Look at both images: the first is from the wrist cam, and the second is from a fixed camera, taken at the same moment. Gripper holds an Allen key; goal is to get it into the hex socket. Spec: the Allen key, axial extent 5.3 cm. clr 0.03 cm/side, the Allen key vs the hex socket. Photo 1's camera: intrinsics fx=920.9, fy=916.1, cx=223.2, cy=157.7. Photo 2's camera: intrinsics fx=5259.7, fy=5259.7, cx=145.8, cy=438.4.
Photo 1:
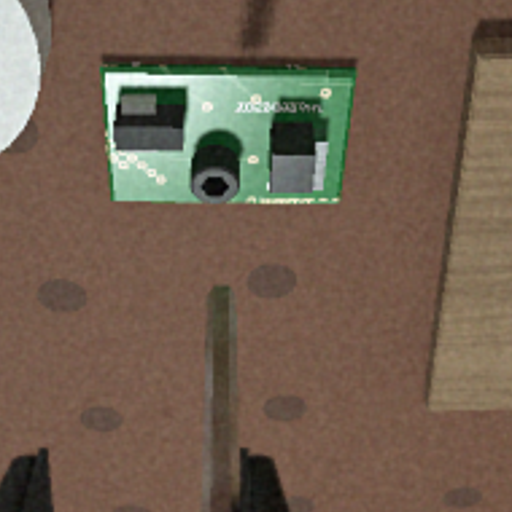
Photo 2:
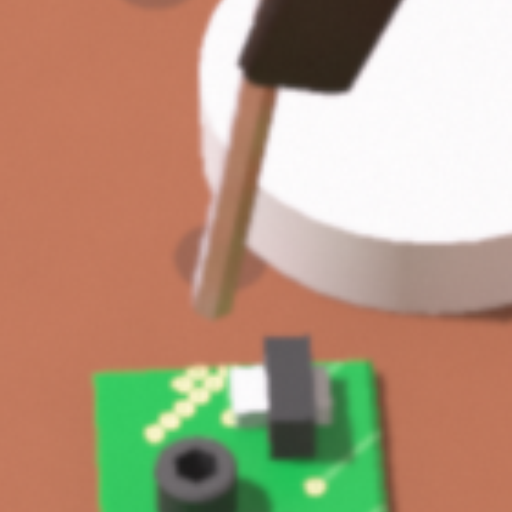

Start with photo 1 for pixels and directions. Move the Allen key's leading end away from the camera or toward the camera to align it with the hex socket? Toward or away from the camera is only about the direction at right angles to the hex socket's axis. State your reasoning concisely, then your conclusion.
Photo 1: leading end at (221, 294), hex socket at (214, 186)
Photo 2: leading end at (211, 305), hex socket at (195, 465)
Let g be the gap along the axis, d the offset away from photo 1's camera, and s the offset to the right in photo 1
s ≈ 1.1 mm
In photo 1 it looks 15.0 mm out along the axis: 0.66 g + 0.75 d = 15.0
In photo 2 it looks 1.8 mm across the axis (right is positive): -1.0 d + 0.04 s = 1.8
Solving: g = 24.7 mm, d = -1.8 mm
=> Away
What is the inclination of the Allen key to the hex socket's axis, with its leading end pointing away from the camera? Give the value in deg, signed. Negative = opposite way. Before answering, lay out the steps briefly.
Leading end at (221, 294)
30 mm back along its center line: (220, 465)
If it were straight, that would be at (220, 491)
The difference has a component of 22.6 px toward the camera
At about 4.9 px/mm, that's 22.6 / 4.9 = 4.6 mm
Its tail end leans asin(4.6 / 30) = 9° that way, so its leading end points away from the camera
=> 9
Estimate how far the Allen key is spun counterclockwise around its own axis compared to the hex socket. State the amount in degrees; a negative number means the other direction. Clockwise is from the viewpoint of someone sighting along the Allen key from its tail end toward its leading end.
1
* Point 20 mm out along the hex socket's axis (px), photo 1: (213, 277)
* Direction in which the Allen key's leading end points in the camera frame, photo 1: [0.00, -0.51, 0.86]
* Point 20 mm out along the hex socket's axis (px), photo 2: (192, 331)
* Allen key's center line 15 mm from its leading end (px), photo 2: (234, 197)
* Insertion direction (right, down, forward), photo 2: [0.02, 0.63, 0.77]
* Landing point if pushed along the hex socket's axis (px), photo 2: (214, 473)
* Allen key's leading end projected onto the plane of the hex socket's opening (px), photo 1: (221, 178)
